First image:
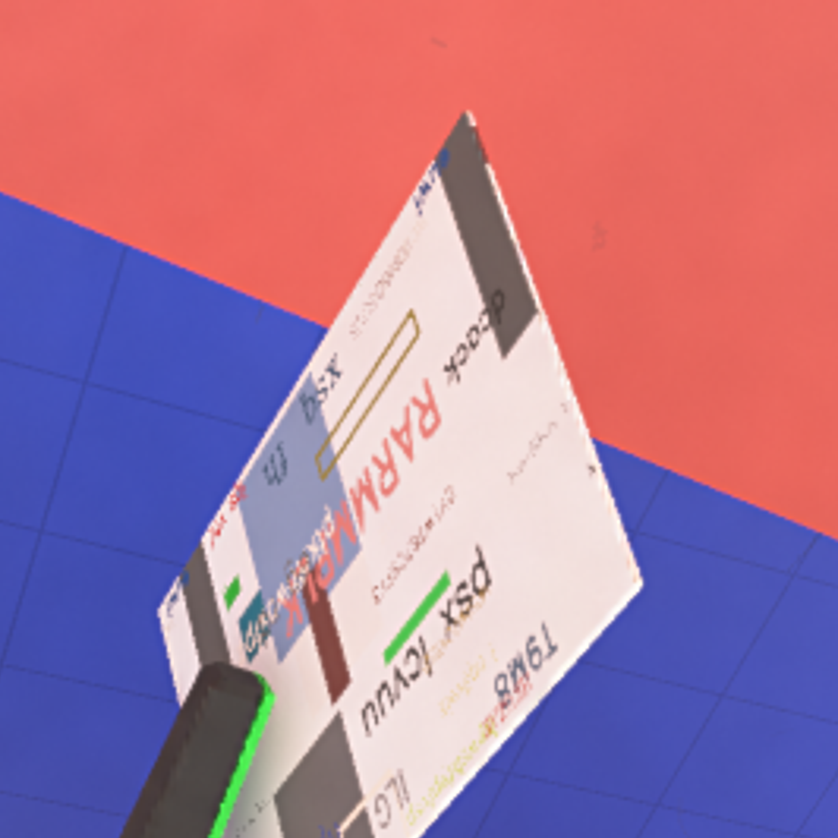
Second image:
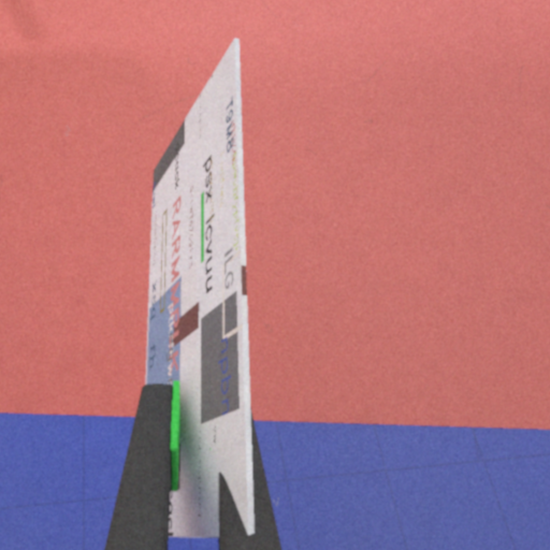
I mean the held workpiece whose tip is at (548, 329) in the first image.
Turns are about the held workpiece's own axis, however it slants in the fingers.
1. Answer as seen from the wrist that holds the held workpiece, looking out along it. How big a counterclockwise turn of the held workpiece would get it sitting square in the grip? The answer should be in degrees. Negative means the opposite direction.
20

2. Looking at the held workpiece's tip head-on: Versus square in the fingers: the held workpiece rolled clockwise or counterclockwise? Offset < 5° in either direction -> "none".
Counterclockwise

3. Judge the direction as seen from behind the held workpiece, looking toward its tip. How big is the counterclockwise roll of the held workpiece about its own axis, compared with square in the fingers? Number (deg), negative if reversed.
-20
